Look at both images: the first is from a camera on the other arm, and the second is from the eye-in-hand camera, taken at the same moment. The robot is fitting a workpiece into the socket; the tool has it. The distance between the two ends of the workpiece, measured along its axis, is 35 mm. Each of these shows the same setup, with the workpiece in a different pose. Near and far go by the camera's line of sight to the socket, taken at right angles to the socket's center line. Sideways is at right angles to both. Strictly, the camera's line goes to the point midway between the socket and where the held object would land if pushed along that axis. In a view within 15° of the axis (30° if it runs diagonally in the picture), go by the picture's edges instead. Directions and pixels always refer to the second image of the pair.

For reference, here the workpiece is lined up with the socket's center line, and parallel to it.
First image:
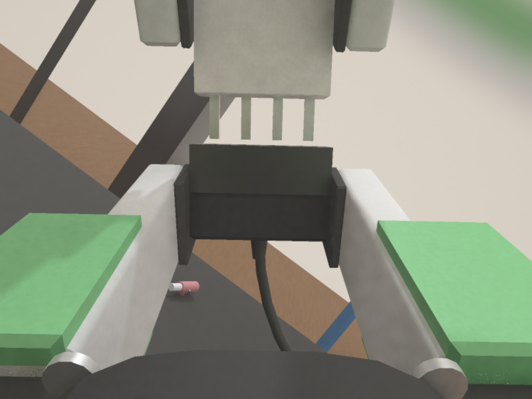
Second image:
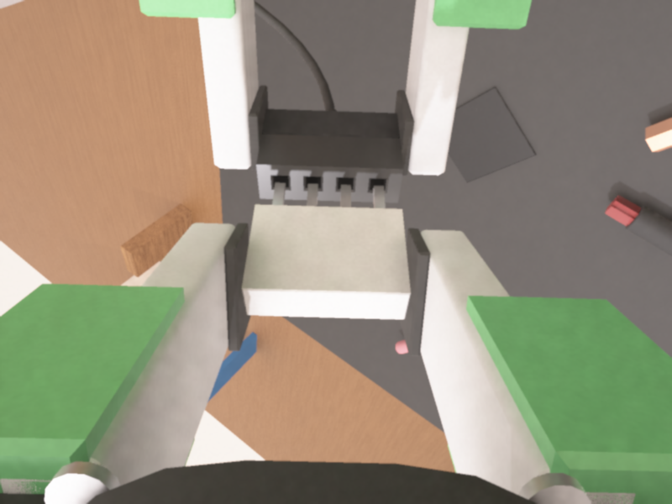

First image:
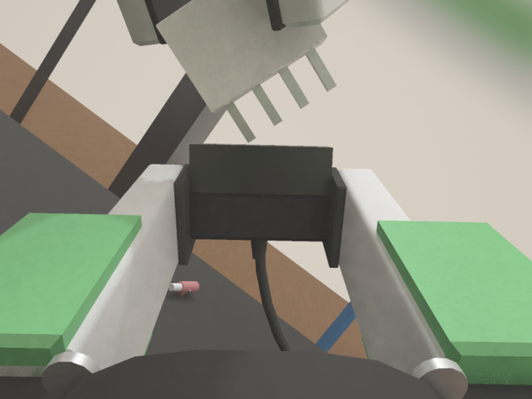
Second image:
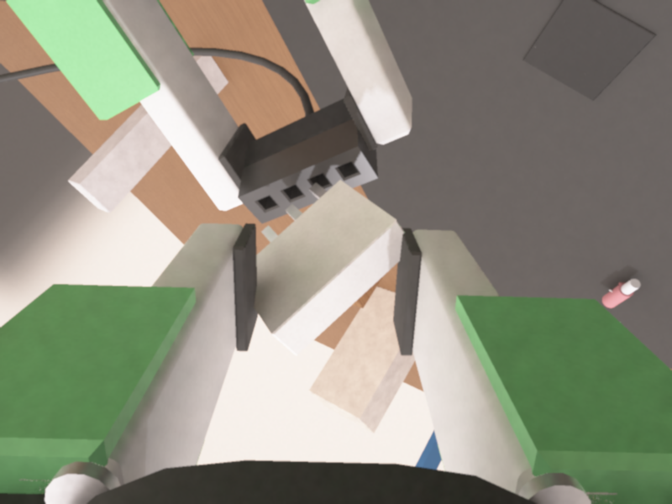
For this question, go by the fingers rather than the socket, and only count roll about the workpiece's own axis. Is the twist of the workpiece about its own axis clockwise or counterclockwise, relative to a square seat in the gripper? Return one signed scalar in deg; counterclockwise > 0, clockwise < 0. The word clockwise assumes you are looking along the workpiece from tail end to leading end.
+36
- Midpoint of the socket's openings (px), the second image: (306, 188)
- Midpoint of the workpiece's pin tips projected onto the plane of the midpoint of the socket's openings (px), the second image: (282, 199)
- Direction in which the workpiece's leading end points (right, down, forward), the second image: [-0.46, -0.44, 0.77]

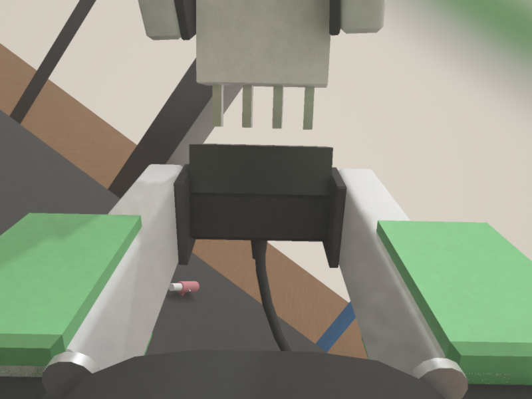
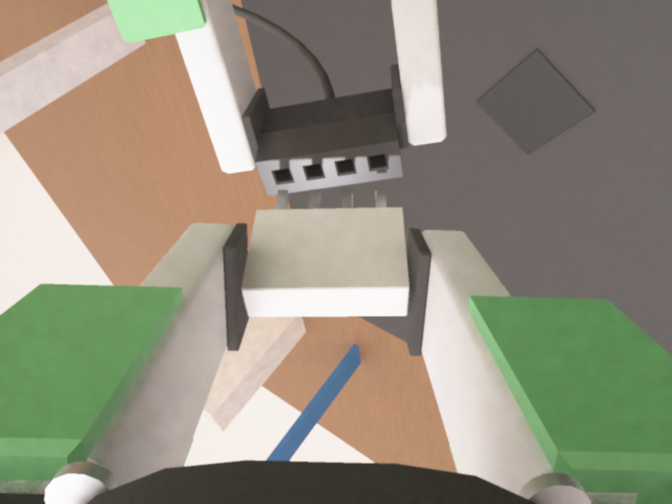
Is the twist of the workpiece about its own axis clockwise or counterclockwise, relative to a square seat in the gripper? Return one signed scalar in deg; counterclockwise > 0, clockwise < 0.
+5
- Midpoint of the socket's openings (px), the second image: (329, 169)
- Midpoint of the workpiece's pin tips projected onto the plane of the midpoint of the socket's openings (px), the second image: (332, 180)
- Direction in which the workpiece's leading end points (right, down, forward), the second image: [0.03, -0.72, 0.70]

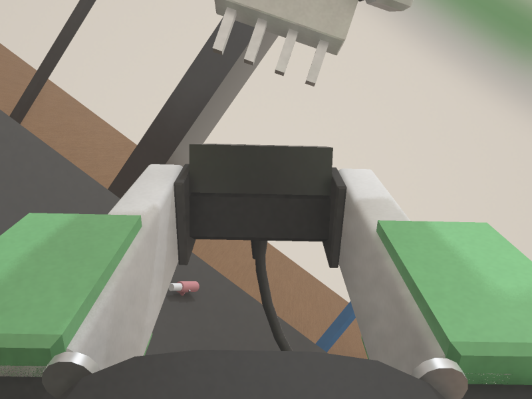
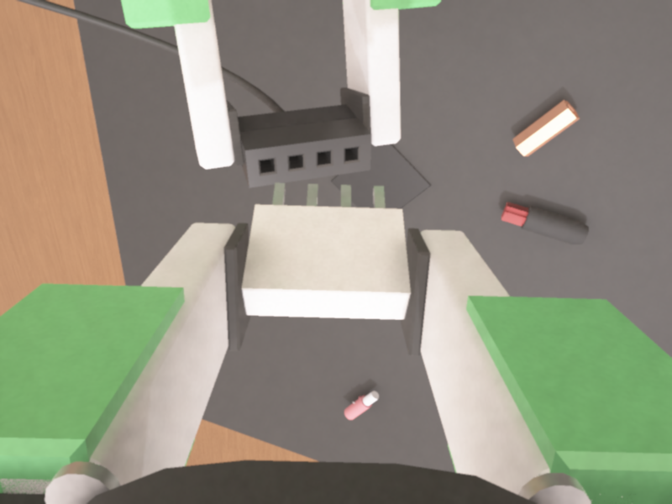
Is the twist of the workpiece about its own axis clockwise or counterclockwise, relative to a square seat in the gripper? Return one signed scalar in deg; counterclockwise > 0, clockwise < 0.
0
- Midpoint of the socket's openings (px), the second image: (310, 160)
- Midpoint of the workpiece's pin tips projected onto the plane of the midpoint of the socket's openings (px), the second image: (309, 154)
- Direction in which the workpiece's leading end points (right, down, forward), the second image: [0.01, -0.76, 0.65]

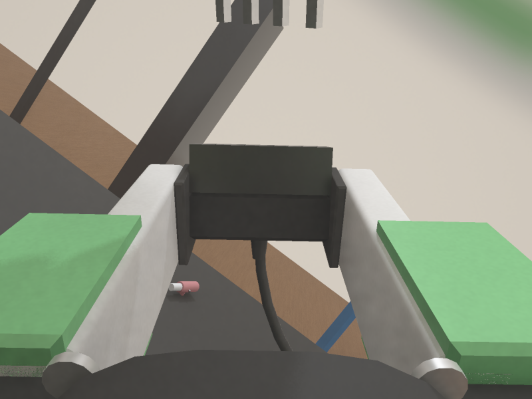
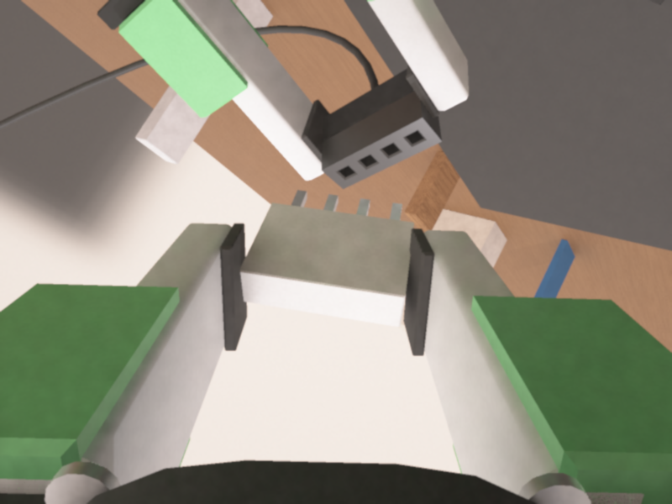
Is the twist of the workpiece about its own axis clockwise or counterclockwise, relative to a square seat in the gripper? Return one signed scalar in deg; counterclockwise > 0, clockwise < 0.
0
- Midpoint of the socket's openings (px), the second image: (379, 156)
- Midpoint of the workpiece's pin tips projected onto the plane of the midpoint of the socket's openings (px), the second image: (348, 127)
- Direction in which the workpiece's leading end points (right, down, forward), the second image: [0.19, -0.64, 0.75]

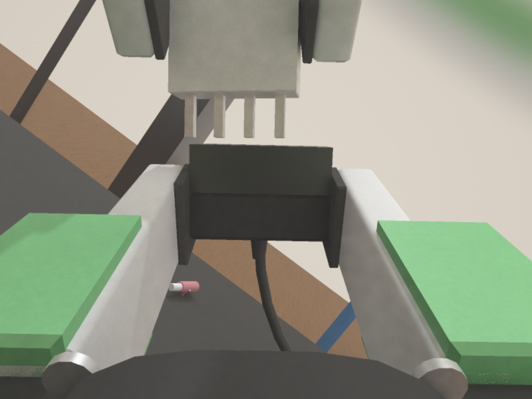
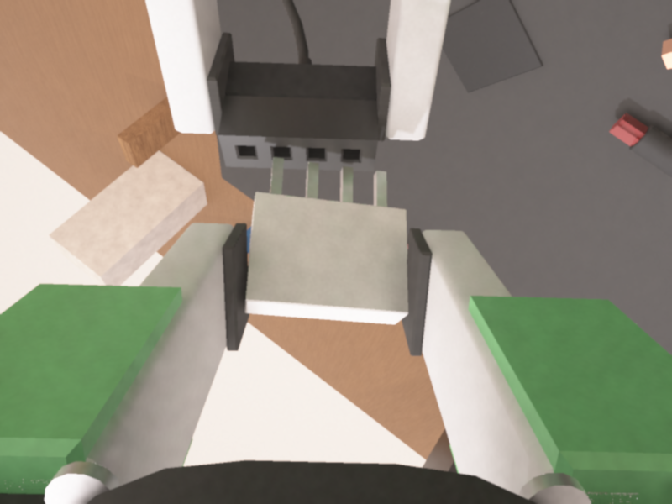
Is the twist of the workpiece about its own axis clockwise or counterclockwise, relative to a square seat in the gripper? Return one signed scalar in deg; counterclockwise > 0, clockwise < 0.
-10
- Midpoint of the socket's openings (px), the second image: (299, 154)
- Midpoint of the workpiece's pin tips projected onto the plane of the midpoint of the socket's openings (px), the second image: (330, 161)
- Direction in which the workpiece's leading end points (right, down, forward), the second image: [0.02, -0.92, 0.38]
